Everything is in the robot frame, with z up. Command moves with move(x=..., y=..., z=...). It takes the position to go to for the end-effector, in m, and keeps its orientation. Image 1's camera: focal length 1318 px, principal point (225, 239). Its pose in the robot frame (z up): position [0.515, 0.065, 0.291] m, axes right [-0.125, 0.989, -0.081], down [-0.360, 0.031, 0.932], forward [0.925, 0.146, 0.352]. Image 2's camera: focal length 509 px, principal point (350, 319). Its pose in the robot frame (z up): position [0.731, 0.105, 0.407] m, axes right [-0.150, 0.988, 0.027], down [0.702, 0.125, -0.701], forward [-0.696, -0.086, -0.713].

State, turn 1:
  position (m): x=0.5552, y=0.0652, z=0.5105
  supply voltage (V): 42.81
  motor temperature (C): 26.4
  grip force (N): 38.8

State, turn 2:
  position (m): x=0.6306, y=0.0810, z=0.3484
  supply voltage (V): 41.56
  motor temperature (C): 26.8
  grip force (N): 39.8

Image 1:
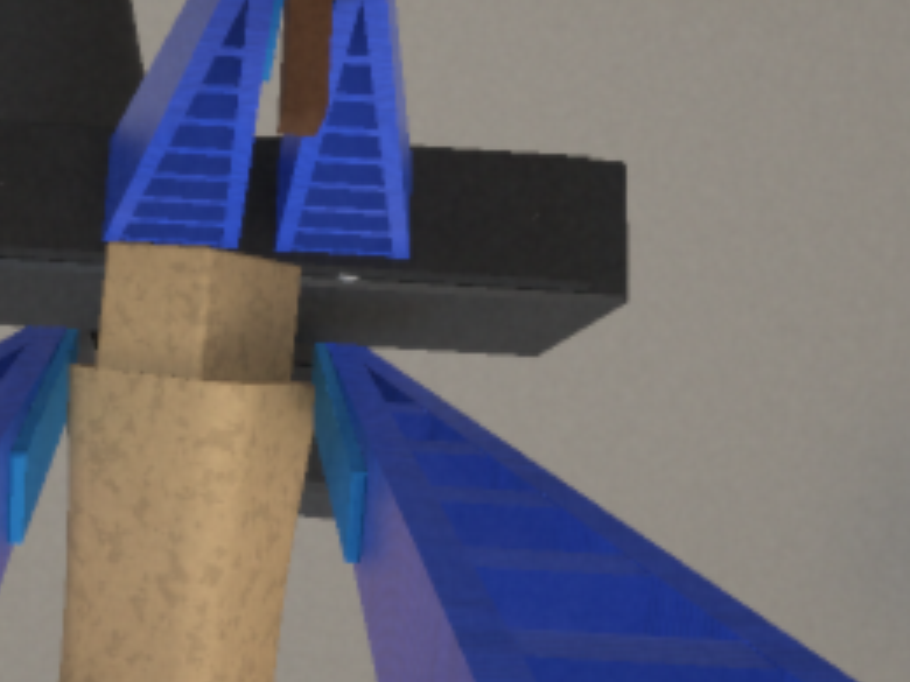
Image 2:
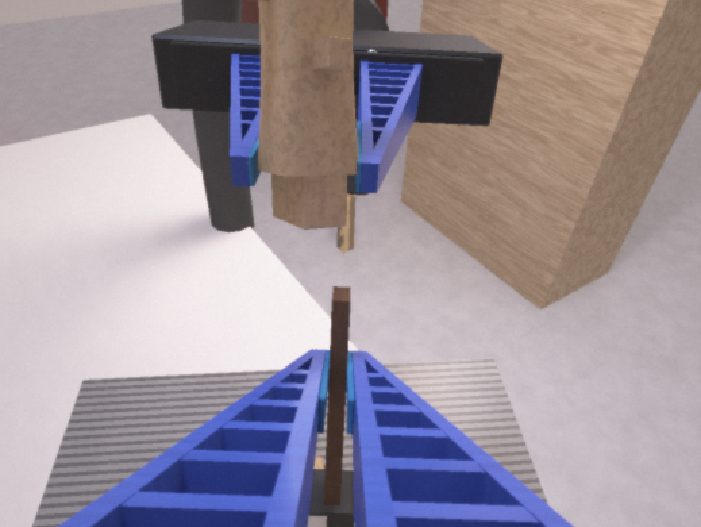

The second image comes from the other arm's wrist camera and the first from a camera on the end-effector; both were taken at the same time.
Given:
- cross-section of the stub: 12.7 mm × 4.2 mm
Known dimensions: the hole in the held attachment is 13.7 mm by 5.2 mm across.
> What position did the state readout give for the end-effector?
x=0.6306, y=0.0810, z=0.3484
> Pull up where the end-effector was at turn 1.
x=0.5552, y=0.0652, z=0.5105
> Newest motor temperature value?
26.8 C
